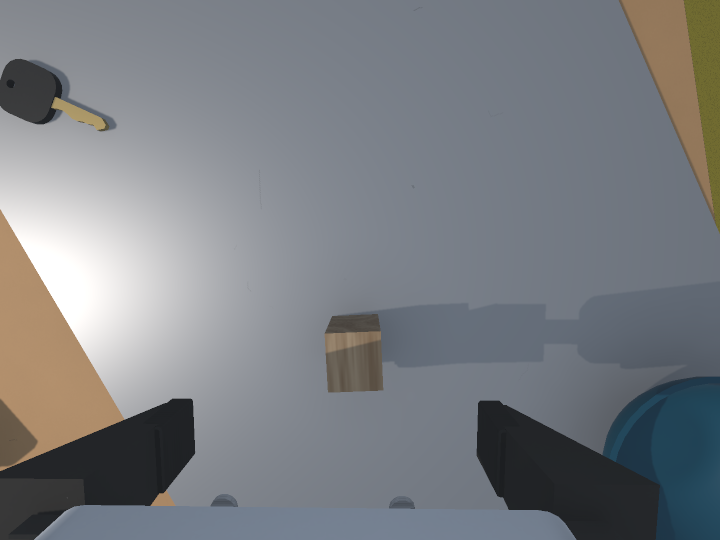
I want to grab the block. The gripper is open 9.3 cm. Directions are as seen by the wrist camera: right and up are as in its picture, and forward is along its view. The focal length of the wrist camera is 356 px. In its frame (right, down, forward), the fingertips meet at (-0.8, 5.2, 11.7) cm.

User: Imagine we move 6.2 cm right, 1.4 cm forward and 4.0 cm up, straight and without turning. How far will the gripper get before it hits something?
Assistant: All the way

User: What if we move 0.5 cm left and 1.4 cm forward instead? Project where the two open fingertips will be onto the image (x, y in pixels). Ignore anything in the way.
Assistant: (200, 409) and (451, 411)

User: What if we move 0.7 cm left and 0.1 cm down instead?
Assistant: (172, 428) and (454, 430)
